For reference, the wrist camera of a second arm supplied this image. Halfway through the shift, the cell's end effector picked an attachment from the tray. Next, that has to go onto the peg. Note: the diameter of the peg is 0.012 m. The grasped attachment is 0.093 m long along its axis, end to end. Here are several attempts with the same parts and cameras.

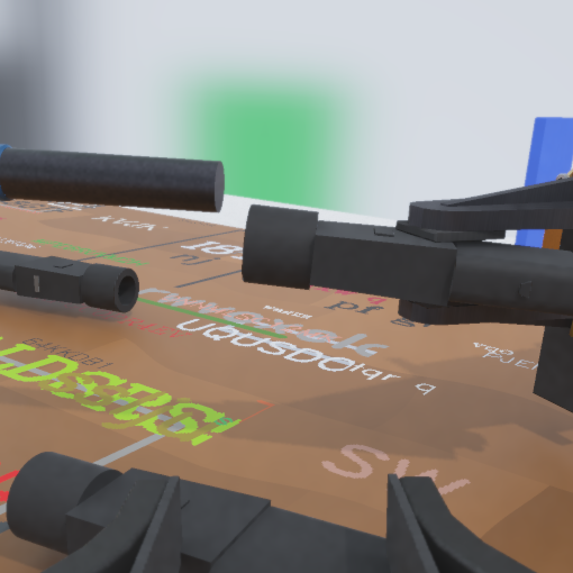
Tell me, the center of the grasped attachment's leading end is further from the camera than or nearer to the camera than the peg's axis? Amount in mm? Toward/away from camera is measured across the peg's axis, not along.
Further, 6.4 mm
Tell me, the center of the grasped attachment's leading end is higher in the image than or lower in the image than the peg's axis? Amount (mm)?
Lower, 12.8 mm

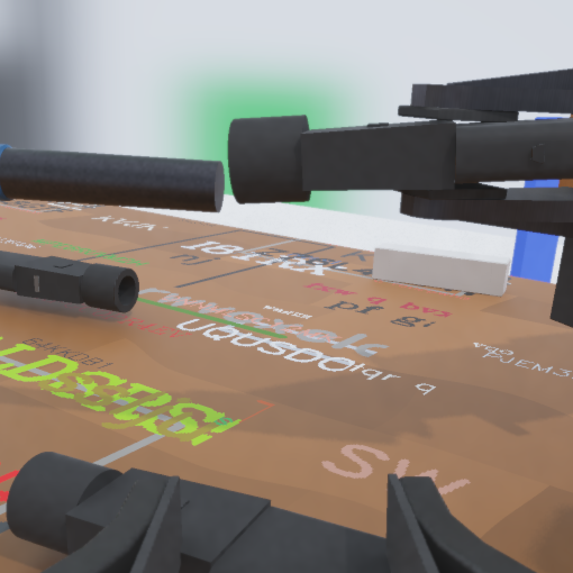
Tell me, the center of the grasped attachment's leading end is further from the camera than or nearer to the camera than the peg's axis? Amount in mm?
Nearer, 0.1 mm
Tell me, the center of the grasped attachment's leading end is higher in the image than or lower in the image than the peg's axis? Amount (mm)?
Higher, 5.9 mm

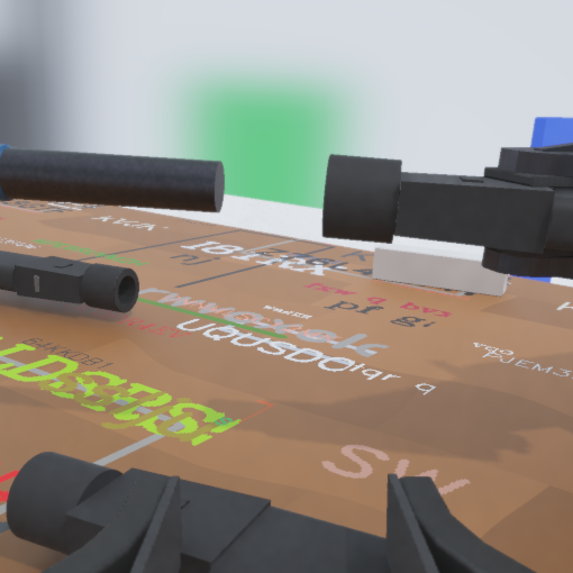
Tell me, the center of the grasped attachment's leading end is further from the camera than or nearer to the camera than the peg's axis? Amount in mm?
Further, 1.9 mm
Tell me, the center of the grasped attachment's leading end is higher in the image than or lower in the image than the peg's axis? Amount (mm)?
Lower, 0.4 mm

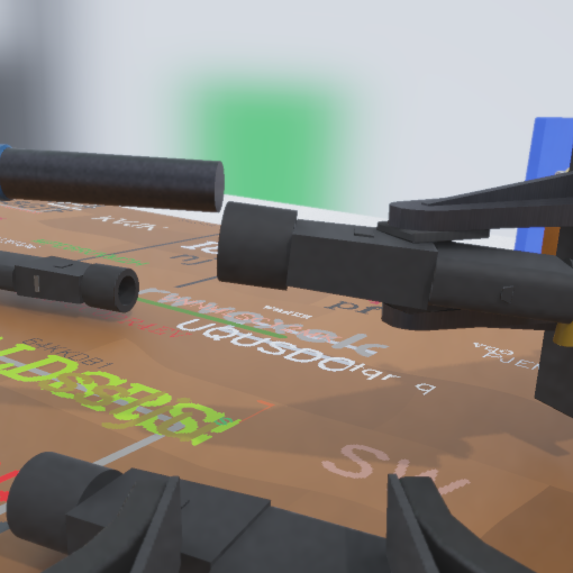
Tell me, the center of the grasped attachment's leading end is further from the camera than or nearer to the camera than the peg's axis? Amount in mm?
Further, 0.5 mm
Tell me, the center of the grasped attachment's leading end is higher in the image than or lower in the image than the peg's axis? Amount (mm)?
Lower, 12.6 mm

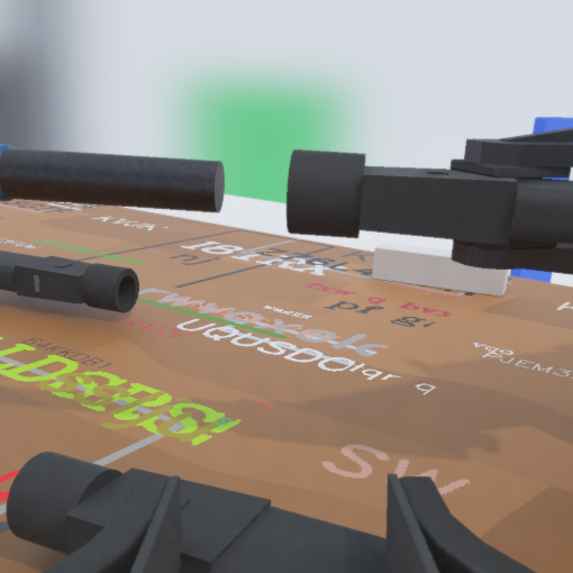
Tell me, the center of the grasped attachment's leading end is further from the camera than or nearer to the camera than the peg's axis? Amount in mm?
0.0 mm
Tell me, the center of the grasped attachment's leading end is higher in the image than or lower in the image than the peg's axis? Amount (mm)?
0.0 mm

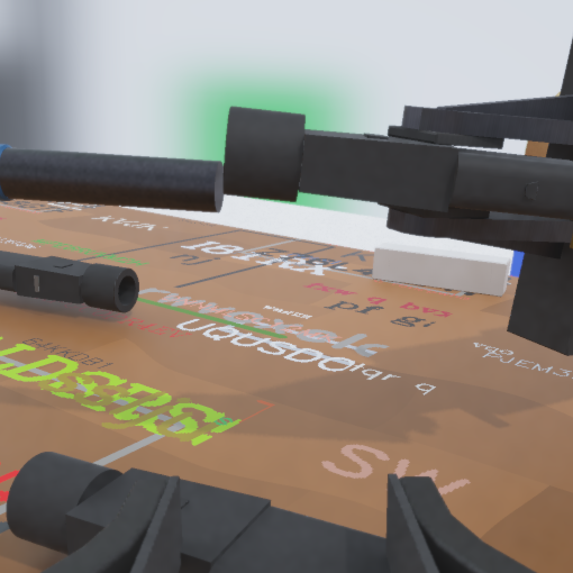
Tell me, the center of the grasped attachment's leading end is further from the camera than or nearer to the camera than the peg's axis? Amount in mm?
Nearer, 6.4 mm
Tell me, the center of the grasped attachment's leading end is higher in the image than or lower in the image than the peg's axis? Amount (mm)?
Higher, 8.2 mm
